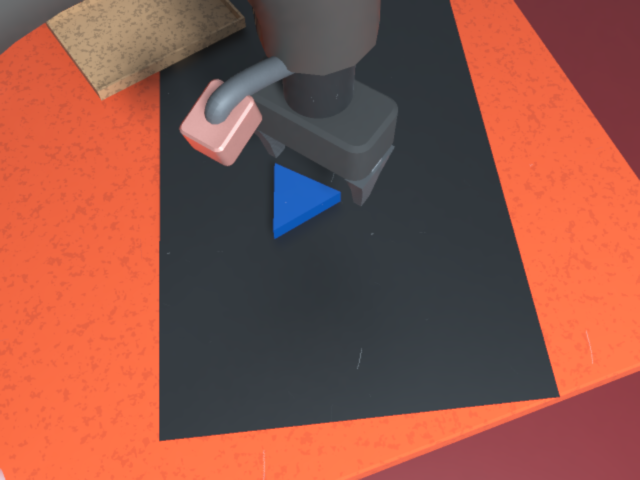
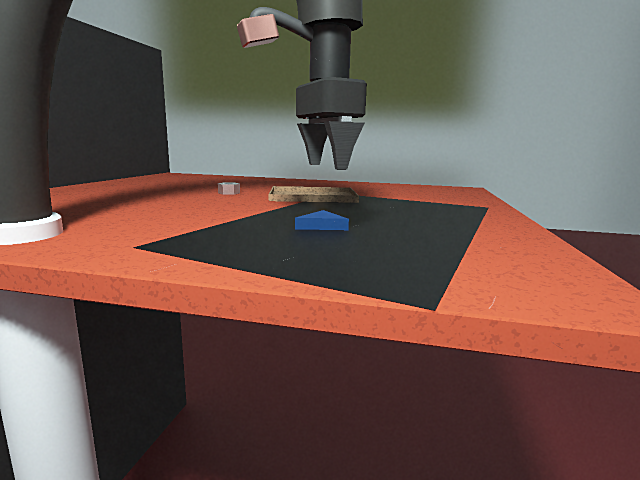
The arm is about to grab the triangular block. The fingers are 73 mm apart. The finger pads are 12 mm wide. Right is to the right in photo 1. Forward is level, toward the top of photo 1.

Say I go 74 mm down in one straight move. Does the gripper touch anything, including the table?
Yes.
